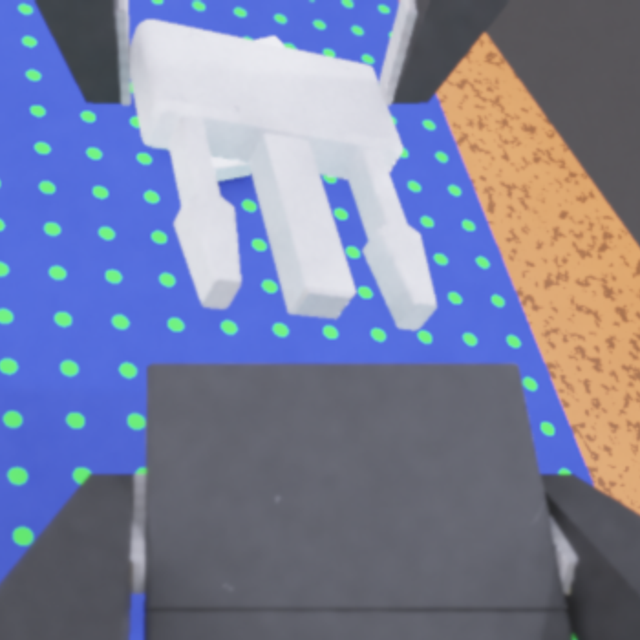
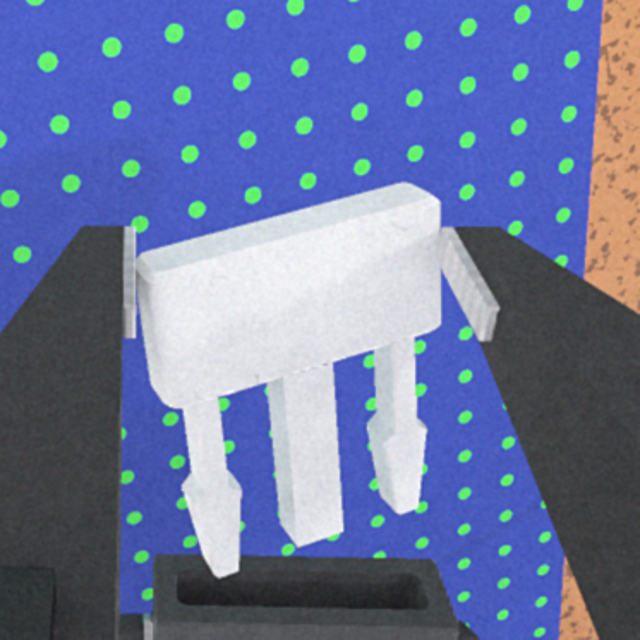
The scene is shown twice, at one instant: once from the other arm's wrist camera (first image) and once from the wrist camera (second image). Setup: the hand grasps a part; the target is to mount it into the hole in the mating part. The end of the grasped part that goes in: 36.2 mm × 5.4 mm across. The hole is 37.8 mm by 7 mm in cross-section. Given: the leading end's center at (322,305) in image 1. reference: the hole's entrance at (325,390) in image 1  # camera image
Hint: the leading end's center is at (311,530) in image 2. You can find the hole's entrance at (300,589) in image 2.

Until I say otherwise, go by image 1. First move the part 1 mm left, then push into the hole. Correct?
No. Swing the part's rear end 9 deg right, pivoting on its leading end. Twist it 19 deg clockwise, as seen from its rear end. Then make that move, and push it straight in.

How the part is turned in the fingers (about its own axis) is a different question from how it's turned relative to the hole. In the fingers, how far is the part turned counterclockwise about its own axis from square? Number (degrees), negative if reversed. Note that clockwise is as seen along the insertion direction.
19
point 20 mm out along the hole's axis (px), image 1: (314,263)
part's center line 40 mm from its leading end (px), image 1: (264,101)
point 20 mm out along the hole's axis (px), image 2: (311,489)
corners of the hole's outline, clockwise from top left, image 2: (175,568), (418,573), (431,610), (177,605)
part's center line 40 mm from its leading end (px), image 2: (292,289)
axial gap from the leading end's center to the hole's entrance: 13 mm
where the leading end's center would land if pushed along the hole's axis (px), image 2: (304,591)
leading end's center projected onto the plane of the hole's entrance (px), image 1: (330,388)

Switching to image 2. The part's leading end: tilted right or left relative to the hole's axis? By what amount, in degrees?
right, 9 deg

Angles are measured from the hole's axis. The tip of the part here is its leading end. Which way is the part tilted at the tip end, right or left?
Right
